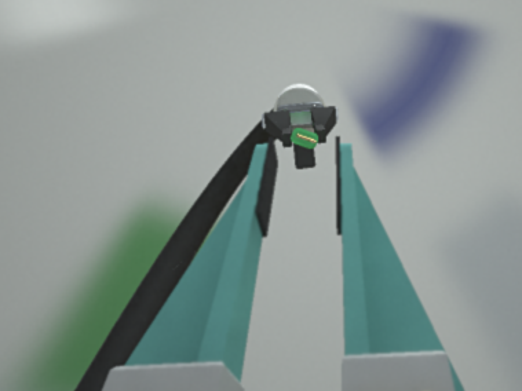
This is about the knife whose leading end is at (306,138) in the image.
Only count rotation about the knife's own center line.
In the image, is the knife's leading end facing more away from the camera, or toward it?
Toward
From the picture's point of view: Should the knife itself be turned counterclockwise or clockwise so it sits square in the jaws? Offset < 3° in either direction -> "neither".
Counterclockwise
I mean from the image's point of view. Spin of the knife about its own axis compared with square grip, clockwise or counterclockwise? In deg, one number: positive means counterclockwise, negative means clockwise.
-26
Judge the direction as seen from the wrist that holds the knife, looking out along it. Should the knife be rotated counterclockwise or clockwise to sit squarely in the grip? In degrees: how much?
Clockwise, 26°
